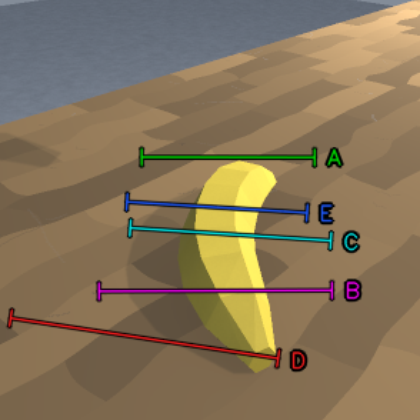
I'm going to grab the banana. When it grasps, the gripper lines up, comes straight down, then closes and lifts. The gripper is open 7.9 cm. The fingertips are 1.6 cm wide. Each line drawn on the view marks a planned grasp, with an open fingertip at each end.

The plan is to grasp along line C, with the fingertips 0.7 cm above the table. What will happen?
It's held firmly, and lifts cleanly.
